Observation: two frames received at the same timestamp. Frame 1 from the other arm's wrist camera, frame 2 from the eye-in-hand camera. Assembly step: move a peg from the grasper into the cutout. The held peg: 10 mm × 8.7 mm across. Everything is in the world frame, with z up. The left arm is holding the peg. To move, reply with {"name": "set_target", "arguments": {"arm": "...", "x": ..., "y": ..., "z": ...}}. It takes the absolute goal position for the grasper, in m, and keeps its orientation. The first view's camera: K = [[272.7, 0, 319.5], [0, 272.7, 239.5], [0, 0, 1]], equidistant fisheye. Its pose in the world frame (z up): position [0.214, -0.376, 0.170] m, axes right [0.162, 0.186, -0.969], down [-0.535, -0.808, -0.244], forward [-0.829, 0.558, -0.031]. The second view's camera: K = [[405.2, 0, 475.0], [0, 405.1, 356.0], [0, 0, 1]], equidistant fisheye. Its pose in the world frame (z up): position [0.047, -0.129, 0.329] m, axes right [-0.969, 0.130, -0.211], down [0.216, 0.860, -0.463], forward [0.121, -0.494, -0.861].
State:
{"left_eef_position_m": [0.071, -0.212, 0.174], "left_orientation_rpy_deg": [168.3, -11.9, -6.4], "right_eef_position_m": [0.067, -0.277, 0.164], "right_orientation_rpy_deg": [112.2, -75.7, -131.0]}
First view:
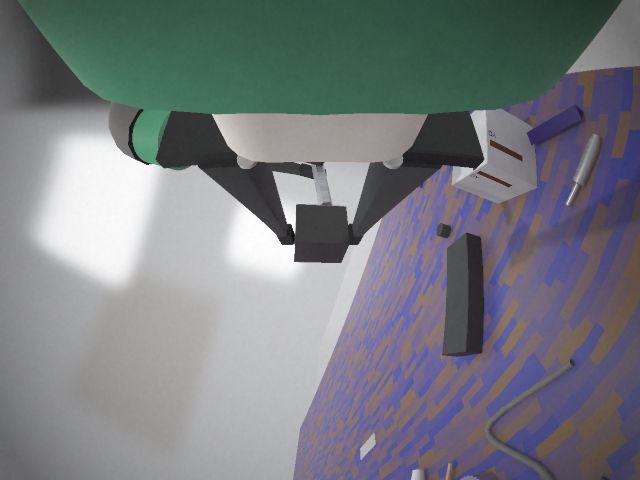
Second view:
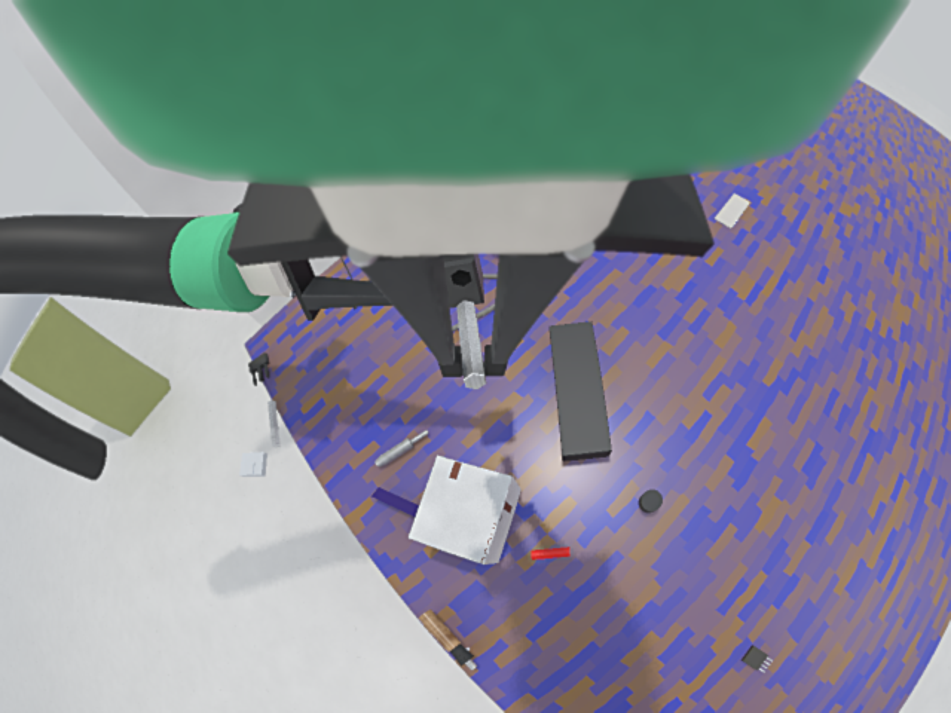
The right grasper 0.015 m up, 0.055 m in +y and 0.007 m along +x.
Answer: {"name": "set_target", "arguments": {"arm": "right", "x": 0.074, "y": -0.222, "z": 0.179}}
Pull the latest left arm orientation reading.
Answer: [168.3, -11.9, -6.4]
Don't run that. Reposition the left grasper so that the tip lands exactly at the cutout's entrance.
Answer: {"name": "set_target", "arguments": {"arm": "left", "x": 0.070, "y": -0.225, "z": 0.182}}
